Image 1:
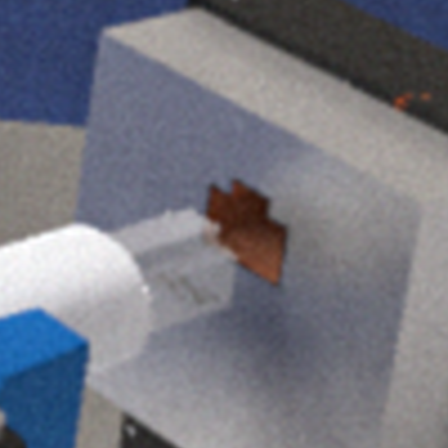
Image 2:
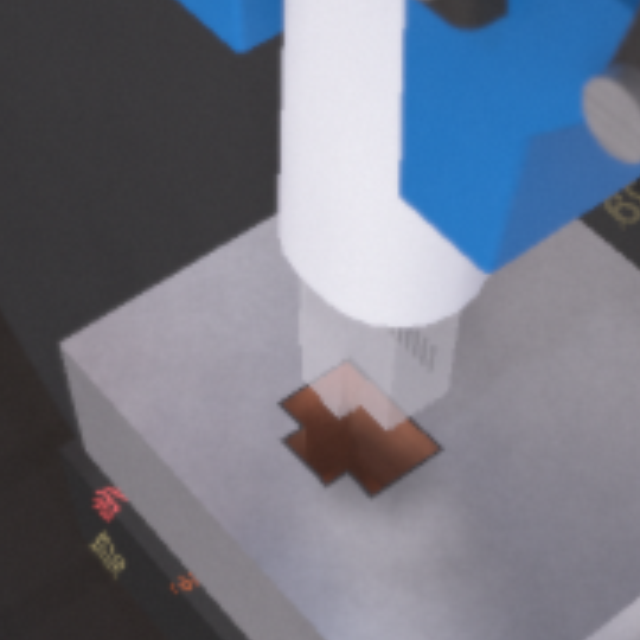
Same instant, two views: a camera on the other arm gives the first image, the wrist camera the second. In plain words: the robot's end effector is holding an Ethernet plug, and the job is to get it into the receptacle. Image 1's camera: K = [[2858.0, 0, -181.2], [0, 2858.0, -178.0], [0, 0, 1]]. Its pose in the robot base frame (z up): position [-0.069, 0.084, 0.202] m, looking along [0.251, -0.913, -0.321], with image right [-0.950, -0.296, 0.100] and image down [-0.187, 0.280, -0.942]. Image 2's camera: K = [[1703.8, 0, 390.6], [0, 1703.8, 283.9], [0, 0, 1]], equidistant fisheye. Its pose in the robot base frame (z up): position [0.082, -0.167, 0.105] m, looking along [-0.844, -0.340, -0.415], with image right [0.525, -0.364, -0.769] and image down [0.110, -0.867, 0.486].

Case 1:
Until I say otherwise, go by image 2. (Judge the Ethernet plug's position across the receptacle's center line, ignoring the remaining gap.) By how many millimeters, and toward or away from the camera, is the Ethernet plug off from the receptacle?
1 mm away from the camera.
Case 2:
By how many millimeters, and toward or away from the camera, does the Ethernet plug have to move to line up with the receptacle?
1 mm toward the camera.
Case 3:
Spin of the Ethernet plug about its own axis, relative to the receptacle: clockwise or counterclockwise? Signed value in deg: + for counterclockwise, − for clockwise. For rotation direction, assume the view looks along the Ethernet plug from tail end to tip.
0
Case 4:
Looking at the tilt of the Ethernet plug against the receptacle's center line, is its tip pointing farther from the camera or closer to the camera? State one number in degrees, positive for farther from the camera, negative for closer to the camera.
0
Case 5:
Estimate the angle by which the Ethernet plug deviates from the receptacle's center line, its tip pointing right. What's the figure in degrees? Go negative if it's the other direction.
-4
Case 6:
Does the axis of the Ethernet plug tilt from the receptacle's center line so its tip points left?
Yes
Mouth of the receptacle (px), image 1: (244, 234)
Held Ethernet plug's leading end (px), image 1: (201, 258)
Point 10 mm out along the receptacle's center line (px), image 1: (184, 253)
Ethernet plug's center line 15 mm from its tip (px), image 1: (104, 290)
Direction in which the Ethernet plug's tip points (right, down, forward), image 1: [0.81, -0.16, 0.56]
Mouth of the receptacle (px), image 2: (359, 426)
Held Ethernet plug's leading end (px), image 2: (372, 368)
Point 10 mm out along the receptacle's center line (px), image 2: (358, 354)
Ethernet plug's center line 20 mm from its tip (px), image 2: (387, 203)
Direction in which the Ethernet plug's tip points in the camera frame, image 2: [-0.07, 0.65, 0.76]
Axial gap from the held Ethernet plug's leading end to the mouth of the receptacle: 7 mm
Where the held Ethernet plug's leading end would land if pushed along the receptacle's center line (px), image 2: (372, 417)
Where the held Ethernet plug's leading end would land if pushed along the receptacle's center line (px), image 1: (242, 246)
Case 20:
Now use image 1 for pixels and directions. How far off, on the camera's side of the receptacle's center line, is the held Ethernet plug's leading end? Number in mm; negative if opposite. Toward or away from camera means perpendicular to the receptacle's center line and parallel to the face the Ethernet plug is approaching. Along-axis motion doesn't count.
-1
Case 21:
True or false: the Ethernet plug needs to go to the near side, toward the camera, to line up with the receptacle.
True
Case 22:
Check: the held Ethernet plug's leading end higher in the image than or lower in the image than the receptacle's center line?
Lower
